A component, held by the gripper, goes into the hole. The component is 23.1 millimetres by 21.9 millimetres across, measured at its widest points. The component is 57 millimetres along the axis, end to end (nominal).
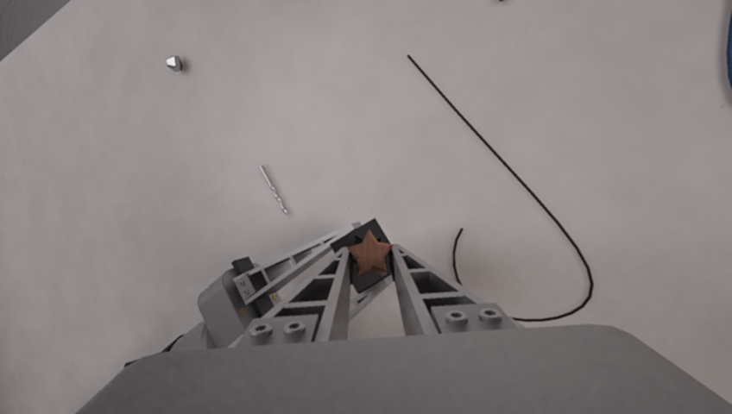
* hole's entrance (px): [366, 254]
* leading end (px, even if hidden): [371, 262]
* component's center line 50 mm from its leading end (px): [370, 254]
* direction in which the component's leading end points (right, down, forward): [0.02, 0.23, 0.97]
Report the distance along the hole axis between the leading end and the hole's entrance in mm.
Hard to tell when looking along the axis: roughly 0 to 20 mm. A look from the side would settle it.
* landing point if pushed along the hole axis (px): [370, 263]
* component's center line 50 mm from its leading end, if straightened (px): [373, 253]
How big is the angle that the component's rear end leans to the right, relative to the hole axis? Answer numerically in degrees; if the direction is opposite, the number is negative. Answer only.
-2
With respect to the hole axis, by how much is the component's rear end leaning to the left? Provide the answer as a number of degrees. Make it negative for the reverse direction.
2
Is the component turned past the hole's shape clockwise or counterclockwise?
clockwise
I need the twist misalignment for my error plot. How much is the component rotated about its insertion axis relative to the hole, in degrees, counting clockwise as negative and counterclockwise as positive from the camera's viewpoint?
-27°
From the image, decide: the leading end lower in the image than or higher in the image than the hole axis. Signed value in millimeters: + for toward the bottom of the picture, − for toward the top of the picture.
5.7
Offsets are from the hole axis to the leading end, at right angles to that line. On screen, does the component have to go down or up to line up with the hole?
Up
